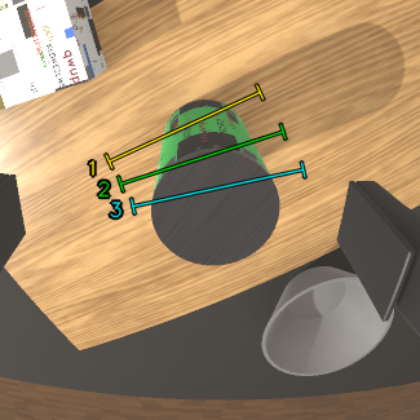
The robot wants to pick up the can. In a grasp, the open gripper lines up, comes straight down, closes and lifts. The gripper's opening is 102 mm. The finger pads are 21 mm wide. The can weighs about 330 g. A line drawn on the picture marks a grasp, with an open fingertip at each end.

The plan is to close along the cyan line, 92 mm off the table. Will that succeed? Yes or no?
Yes
